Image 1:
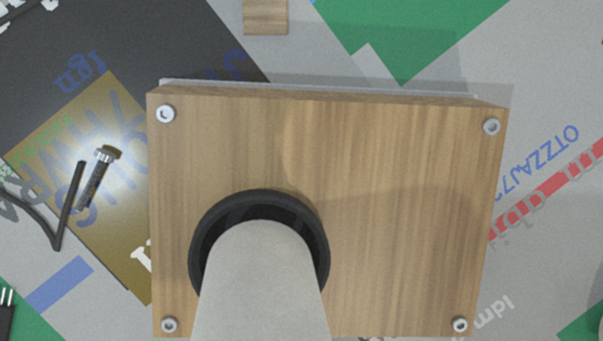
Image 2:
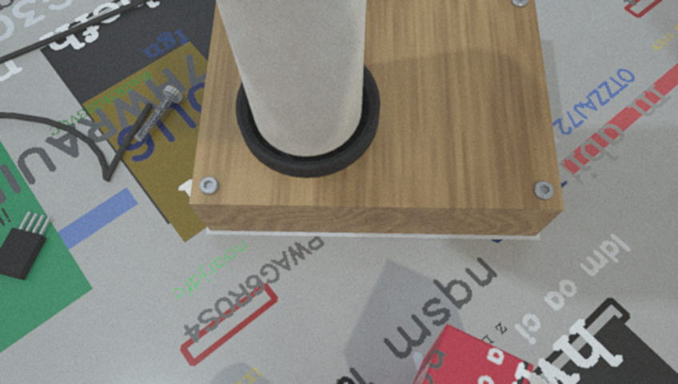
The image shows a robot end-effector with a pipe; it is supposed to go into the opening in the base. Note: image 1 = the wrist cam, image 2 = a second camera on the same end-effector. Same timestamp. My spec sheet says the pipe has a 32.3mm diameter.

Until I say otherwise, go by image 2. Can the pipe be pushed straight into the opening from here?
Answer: Yes. It's lined up and straight, so slide it straight in.
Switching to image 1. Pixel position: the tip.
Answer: [260, 269]
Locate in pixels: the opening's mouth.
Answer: [260, 263]
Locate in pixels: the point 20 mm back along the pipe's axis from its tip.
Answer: [260, 304]
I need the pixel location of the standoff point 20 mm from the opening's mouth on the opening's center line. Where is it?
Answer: [260, 297]
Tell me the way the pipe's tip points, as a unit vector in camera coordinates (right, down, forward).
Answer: [-0.09, -0.26, 0.96]
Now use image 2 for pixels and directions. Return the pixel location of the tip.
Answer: [307, 107]
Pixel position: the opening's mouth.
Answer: [307, 102]
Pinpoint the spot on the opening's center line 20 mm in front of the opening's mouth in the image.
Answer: [302, 63]
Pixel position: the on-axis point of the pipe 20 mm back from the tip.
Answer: [302, 68]
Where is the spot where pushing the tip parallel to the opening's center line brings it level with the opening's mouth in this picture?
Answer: [307, 107]
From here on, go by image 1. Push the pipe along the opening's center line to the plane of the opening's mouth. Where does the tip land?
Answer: [260, 268]
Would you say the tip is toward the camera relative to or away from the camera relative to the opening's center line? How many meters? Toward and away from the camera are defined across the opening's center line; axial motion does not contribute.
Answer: 0.002 m away
